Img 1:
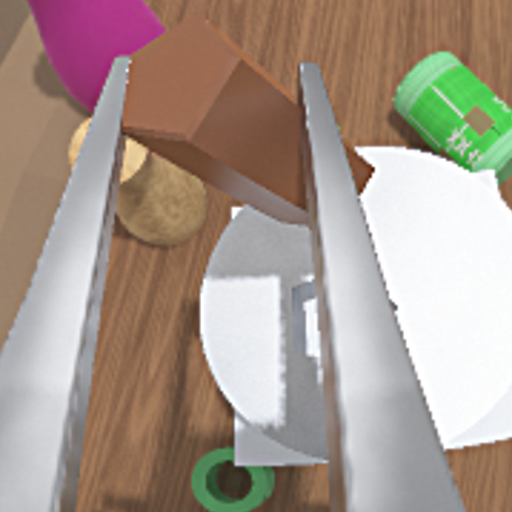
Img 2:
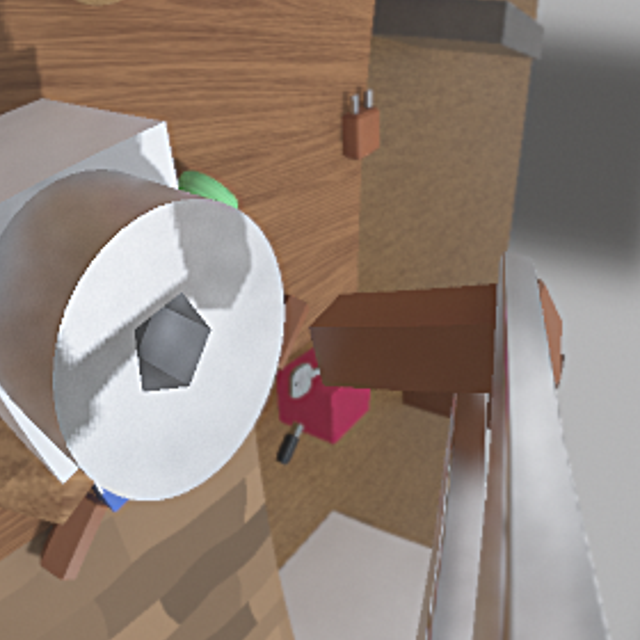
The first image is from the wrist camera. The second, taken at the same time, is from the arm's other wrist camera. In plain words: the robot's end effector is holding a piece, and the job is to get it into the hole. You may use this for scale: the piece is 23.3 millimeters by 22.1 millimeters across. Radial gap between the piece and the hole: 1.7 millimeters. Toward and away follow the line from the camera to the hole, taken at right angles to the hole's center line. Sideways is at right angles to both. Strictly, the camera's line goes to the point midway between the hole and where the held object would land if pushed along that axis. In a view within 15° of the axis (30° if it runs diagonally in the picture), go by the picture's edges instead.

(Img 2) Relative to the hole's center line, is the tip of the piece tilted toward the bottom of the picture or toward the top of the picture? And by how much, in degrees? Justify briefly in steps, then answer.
Tip at (338, 343)
50 mm back along its center line: (534, 339)
If it were straight, that would be at (539, 400)
The difference has a component of 51.1 px toward the top of the picture
At about 4.66 px/mm, that's 51.1 / 4.66 = 11.0 mm
Its back end leans asin(11.0 / 50) = 13° that way, so its tip points toward the bottom of the picture
Final answer: 13° down
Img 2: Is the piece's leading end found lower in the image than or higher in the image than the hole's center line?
Higher
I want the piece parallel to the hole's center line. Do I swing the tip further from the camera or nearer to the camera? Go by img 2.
Nearer
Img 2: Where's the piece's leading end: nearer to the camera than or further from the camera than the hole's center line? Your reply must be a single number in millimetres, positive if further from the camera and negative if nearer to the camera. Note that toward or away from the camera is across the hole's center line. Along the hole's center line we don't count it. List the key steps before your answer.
Tip at (338, 343), hole at (172, 346)
Gap along the axis ≈ 36.0 mm
Pushed straight in, it lands at (231, 302)
Its miss has a component of 38.3 px further from the camera
Scale that way ≈ 2.5 px/mm
Offset = 38.3 / 2.5 = 15.3 mm
Final answer: 15.3
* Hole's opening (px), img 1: (339, 314)
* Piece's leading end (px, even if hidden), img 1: (323, 183)
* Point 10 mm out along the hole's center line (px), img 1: (335, 309)
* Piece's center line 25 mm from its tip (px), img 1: (262, 142)
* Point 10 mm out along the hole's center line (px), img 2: (199, 361)
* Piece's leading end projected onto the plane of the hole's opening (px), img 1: (340, 228)
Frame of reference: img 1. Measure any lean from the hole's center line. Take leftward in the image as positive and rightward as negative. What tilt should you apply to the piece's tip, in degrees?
19°
